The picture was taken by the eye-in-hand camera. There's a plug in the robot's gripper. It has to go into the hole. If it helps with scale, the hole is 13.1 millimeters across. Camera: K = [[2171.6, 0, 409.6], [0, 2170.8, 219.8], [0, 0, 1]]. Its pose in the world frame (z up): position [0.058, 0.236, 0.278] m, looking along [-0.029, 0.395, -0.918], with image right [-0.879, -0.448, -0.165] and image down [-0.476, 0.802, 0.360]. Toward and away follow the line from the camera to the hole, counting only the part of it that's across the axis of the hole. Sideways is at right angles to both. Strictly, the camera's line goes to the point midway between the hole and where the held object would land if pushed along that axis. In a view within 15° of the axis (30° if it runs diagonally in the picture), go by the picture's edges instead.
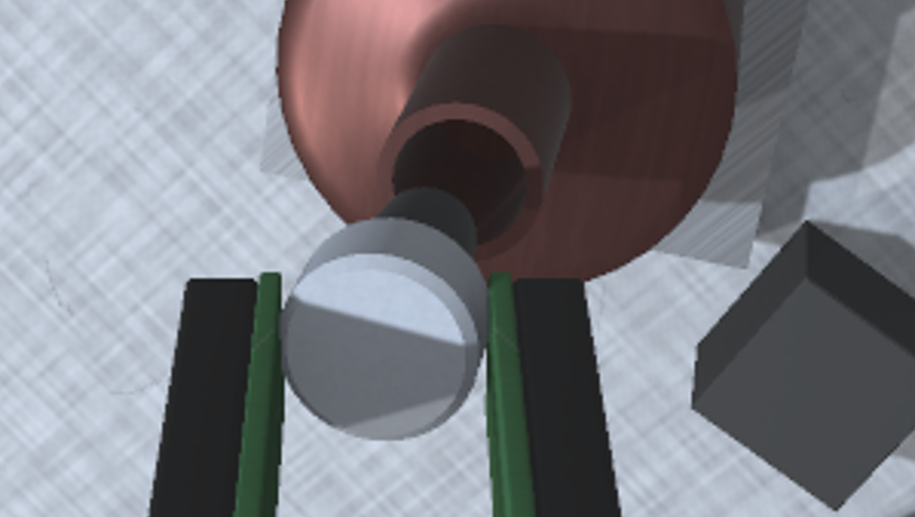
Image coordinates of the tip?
(426, 234)

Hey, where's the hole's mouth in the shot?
(459, 183)

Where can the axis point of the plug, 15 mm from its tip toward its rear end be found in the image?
(399, 296)

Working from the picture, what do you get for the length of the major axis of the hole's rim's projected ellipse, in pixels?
136 px

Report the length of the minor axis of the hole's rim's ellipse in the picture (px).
125 px

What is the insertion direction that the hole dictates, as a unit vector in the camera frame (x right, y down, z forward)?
[0.16, -0.36, 0.92]

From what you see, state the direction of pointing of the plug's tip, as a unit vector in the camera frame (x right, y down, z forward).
[0.16, -0.36, 0.92]

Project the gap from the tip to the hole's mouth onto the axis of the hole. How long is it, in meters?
0.0069 m

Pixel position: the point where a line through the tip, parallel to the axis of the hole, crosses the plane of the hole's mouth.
(438, 207)

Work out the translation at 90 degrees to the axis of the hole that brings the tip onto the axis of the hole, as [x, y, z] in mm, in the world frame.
[-0.6, -3.3, 0.0]

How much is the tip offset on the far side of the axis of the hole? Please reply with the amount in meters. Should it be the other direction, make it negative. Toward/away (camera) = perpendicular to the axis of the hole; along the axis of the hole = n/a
0.0032

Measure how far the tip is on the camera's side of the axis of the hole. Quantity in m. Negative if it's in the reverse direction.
-0.0032

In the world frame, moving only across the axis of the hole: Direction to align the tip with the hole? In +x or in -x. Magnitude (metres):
-x, 0.0006 m

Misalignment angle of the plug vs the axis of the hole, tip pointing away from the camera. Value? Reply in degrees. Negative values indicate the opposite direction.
0.0

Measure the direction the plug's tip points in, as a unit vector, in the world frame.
[0.00, 0.00, -1.00]

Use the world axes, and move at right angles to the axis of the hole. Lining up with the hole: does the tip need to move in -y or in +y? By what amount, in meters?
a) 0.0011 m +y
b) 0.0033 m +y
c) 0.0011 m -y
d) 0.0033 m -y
d

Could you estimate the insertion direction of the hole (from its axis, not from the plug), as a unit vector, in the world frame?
[0.00, 0.00, -1.00]

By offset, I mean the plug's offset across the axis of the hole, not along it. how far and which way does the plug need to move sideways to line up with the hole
1.0 mm right

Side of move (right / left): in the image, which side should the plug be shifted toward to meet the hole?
Right

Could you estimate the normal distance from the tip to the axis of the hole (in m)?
0.0033 m
